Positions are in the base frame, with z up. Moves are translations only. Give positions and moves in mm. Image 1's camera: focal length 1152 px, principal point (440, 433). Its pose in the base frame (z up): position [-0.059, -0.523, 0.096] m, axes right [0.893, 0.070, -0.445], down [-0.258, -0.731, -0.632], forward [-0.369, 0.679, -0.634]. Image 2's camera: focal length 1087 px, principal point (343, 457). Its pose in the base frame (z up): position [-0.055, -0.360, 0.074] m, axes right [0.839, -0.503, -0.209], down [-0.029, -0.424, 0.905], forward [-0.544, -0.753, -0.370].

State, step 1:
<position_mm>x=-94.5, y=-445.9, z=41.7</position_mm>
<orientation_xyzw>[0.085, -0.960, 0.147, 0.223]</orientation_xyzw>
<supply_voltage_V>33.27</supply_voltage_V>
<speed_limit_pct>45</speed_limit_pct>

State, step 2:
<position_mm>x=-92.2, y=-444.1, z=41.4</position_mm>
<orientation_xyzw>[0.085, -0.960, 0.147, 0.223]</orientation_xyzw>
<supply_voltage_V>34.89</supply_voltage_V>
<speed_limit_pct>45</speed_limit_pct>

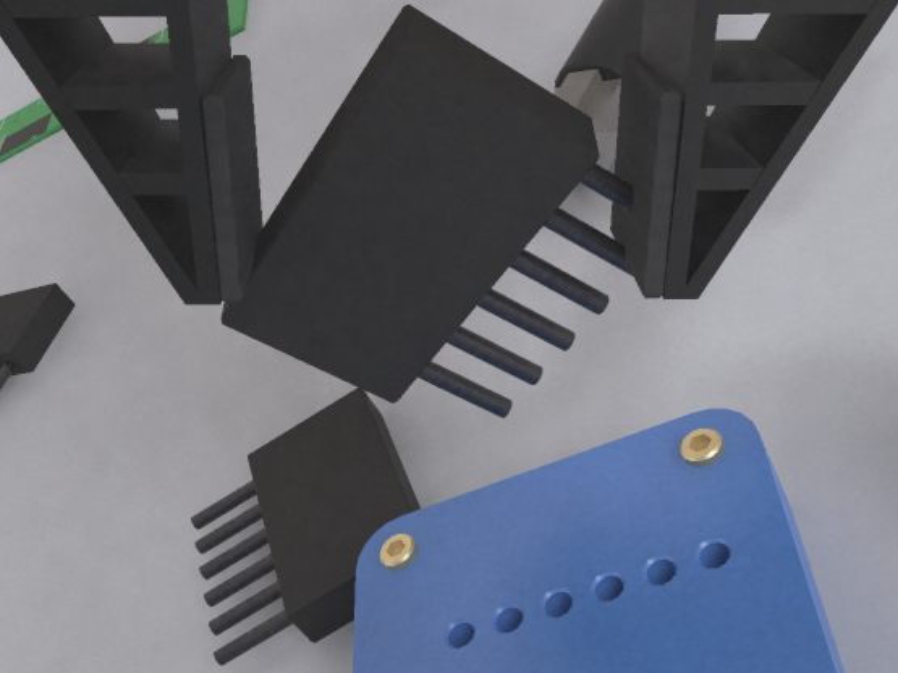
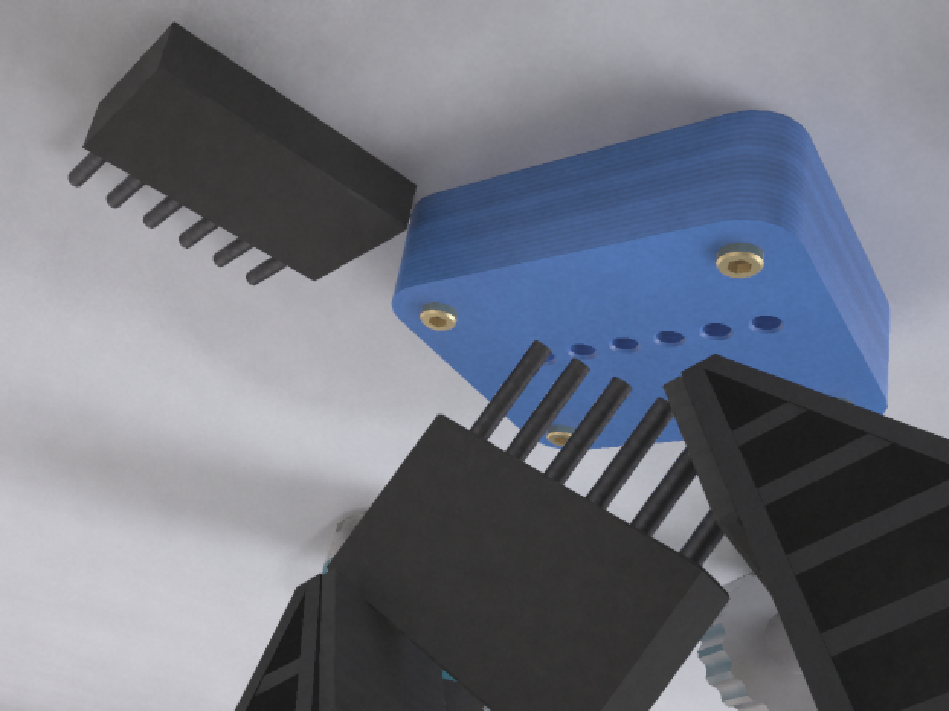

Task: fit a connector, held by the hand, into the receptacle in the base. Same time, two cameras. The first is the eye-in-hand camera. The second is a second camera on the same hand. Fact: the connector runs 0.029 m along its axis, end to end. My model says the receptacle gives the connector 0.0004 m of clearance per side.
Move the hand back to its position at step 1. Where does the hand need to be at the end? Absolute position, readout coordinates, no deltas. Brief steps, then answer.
Now at x=-92.2, y=-444.1, z=41.4
Move by x=-2.3, y=-1.8, z=0.3
x: -92.2 - 2.3 = -94.5
y: -444.1 - 1.8 = -445.9
z: 41.4 + 0.3 = 41.7
So: x=-94.5, y=-445.9, z=41.7

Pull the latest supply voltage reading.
34.89 V

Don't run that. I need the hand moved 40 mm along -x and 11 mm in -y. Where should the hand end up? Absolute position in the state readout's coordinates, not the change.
x=-132.2, y=-455.1, z=41.4
